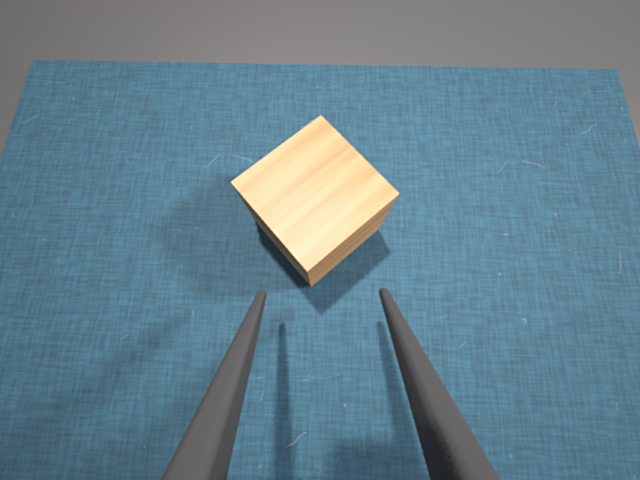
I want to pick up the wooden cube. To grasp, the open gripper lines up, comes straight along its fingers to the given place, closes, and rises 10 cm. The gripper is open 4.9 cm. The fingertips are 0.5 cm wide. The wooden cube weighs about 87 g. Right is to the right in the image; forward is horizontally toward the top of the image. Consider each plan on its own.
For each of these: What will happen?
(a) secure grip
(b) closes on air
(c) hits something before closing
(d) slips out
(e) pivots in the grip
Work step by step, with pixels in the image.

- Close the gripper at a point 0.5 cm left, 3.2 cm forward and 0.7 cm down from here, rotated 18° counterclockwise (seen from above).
Open fingertips: (263, 243) and (359, 211)
Their height above the table: 3.5 cm
Way in: a finger hits the wooden cube at (371, 218).
Answer: c

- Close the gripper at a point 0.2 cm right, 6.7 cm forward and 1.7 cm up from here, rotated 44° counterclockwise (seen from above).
Open fingertips: (286, 170) and (364, 100)
Their height above the table: 5.9 cm
Way in: clear.
Between the pads: nothing. They close 0.7 cm short of it.
Answer: b
